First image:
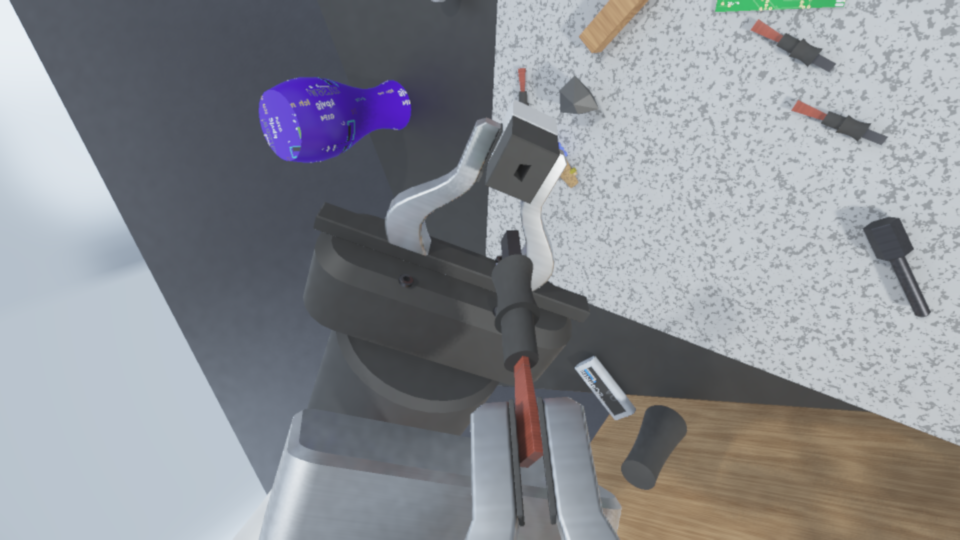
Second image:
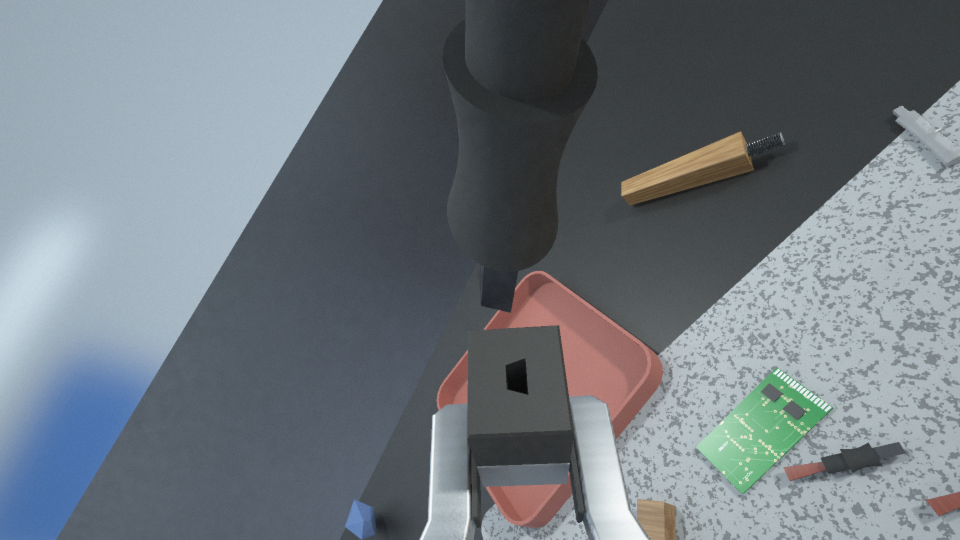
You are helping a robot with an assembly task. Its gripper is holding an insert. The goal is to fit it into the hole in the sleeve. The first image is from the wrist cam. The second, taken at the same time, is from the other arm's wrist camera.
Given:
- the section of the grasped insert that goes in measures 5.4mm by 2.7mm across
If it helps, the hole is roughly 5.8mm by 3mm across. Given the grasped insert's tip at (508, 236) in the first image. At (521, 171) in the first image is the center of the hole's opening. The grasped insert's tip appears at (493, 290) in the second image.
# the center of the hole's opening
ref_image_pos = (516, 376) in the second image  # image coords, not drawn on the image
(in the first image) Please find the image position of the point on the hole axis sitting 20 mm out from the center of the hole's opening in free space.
(521, 214)

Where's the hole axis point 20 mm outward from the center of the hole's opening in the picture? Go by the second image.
(509, 293)

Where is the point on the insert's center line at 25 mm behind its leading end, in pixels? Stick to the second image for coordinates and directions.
(521, 35)

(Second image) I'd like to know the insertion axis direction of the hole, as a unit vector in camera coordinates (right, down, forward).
[0.10, 0.63, 0.77]

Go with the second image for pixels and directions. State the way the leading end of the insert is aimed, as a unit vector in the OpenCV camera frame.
[-0.03, 0.58, 0.81]

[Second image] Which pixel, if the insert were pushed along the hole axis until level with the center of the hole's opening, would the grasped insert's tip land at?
(507, 400)

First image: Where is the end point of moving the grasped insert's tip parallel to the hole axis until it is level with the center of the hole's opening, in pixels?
(511, 180)

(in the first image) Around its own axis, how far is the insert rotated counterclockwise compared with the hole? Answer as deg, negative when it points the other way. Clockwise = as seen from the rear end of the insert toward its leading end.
+3

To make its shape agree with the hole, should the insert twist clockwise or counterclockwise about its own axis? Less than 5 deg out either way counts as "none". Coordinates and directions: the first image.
none

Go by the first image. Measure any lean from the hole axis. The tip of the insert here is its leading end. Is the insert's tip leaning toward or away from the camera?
It's leaning toward the camera.

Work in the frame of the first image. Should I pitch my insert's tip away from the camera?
Yes.

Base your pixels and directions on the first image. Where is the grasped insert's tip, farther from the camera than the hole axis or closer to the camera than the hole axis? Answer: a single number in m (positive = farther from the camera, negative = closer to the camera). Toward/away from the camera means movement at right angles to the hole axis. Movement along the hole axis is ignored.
+0.0026

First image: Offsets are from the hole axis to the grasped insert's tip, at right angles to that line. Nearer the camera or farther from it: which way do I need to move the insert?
Nearer the camera.

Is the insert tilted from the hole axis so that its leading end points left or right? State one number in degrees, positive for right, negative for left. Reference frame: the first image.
-5

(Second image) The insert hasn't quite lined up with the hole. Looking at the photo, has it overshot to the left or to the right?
It has overshot to the left.
